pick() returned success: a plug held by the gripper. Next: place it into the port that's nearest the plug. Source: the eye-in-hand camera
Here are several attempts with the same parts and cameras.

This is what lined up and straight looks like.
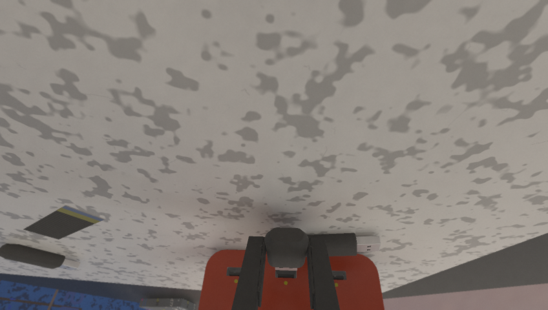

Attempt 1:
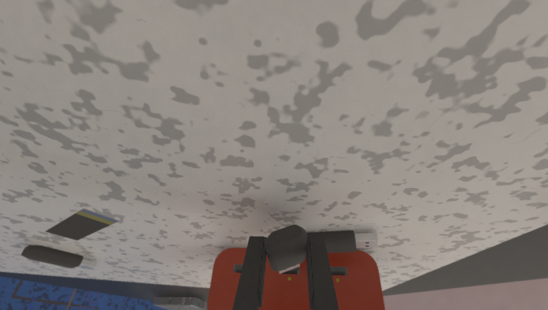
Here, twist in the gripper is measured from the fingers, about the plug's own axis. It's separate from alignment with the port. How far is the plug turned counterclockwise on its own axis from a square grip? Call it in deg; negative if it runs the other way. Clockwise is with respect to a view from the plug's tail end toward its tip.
21

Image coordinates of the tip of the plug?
(288, 266)

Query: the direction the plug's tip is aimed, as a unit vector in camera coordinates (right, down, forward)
[0.07, 0.59, 0.80]

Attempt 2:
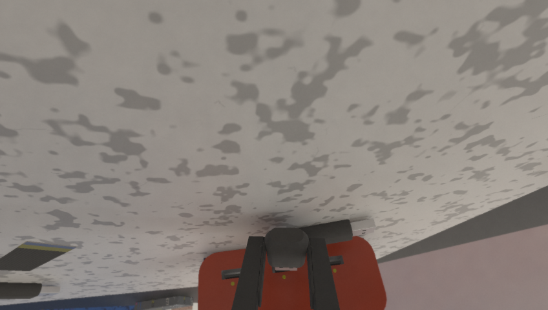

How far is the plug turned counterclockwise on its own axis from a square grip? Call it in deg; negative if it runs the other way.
1

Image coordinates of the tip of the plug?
(286, 266)

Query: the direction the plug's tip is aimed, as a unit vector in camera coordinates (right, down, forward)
[0.03, 0.59, 0.81]

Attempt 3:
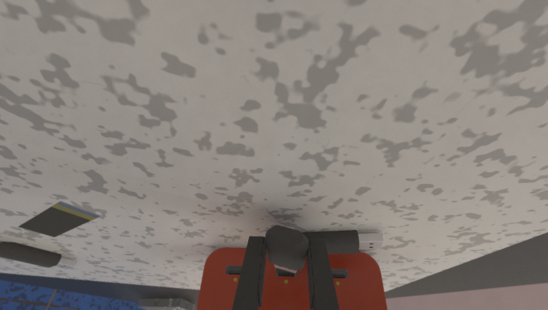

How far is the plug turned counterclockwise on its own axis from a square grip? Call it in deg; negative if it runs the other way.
-14

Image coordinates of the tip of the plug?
(286, 266)

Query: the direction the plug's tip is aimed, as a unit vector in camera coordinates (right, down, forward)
[0.03, 0.59, 0.80]

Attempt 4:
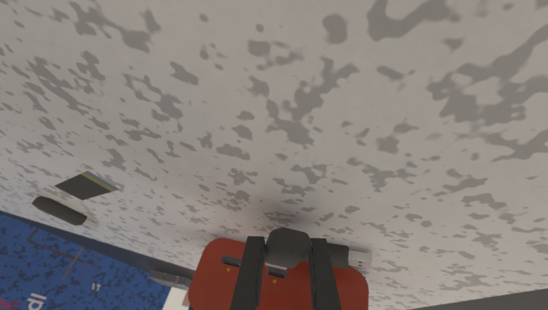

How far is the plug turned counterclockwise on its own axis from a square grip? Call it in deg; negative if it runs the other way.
-9

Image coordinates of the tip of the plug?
(276, 263)

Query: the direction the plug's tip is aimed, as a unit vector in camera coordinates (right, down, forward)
[-0.15, 0.55, 0.82]

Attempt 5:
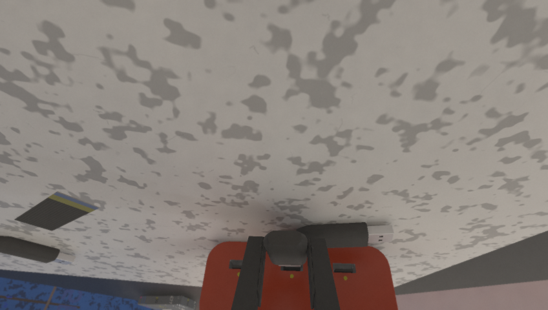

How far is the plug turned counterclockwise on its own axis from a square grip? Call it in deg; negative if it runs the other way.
0

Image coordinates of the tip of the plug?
(289, 262)

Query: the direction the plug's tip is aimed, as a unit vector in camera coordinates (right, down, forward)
[0.09, 0.53, 0.84]

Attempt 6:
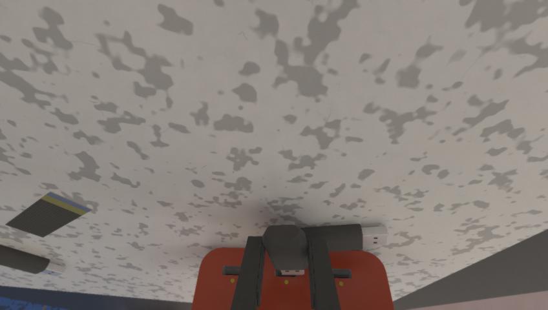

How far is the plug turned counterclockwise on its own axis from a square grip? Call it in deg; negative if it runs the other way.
0

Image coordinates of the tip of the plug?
(293, 270)

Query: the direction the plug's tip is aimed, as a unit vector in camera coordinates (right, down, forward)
[0.15, 0.65, 0.75]

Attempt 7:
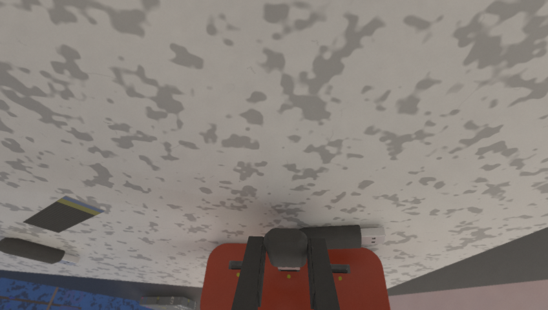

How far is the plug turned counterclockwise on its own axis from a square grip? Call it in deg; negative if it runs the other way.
0

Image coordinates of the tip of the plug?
(289, 265)

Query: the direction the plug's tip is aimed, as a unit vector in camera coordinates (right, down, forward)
[0.08, 0.58, 0.81]
